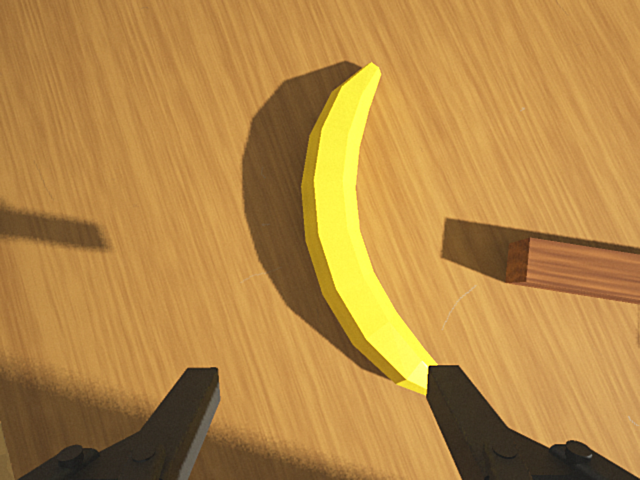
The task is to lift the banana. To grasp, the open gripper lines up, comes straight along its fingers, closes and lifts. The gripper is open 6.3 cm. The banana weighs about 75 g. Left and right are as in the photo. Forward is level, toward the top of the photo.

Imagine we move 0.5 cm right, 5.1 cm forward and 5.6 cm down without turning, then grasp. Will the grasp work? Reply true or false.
false
